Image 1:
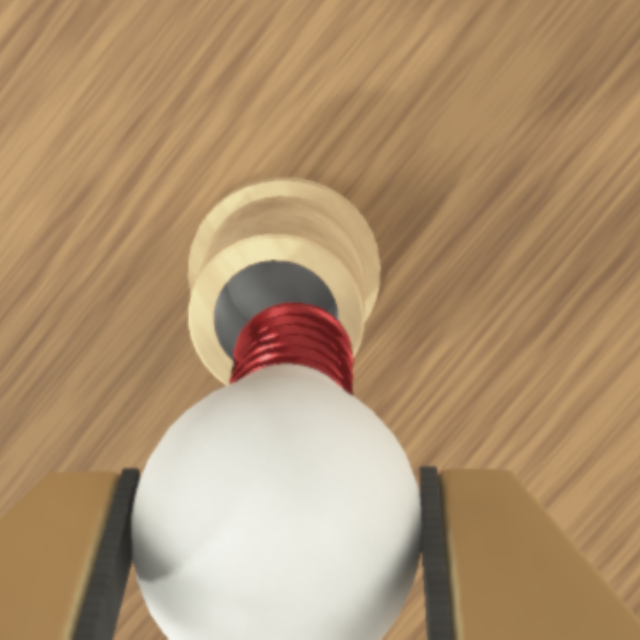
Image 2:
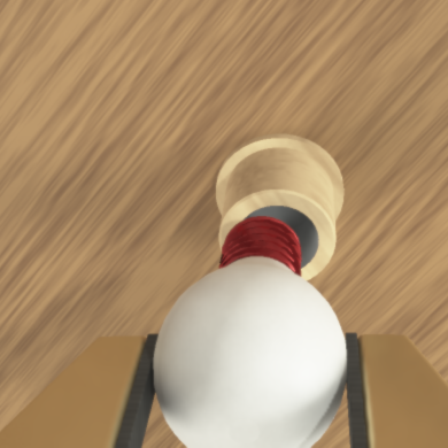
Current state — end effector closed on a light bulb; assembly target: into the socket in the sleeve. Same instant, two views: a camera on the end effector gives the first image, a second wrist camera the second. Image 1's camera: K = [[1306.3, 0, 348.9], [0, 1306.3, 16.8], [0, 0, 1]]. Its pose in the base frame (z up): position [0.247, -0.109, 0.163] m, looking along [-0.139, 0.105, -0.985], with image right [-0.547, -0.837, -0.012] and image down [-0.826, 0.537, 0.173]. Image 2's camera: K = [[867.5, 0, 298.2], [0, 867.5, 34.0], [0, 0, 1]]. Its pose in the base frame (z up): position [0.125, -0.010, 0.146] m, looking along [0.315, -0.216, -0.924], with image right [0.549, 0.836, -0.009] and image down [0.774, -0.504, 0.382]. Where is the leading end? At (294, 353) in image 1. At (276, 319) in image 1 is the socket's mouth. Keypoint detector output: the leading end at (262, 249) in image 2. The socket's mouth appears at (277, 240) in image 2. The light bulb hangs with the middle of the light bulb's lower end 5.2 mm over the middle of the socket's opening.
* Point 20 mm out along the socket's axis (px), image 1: (263, 397)
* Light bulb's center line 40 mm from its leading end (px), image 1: (270, 598)
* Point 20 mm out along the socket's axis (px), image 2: (273, 316)
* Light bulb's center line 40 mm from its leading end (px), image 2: (246, 410)
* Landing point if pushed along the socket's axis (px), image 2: (263, 232)
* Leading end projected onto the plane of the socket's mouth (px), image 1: (296, 334)

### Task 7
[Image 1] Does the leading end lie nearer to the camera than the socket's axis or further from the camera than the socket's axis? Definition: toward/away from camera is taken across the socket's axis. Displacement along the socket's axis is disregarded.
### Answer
Further

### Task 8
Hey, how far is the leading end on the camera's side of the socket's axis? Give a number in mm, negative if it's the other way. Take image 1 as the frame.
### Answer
-1

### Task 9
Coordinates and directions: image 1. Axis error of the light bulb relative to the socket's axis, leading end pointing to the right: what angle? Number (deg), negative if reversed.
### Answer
-1

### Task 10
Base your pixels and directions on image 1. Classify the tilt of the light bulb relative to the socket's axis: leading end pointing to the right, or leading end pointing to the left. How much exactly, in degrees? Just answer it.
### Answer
Left, 1 deg

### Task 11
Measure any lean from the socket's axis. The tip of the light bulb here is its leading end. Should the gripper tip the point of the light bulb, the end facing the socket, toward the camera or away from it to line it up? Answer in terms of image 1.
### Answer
Away from it

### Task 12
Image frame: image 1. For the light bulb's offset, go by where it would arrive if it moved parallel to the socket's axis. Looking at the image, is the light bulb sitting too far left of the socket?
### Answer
No

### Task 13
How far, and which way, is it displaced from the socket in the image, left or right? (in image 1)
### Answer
3 mm right
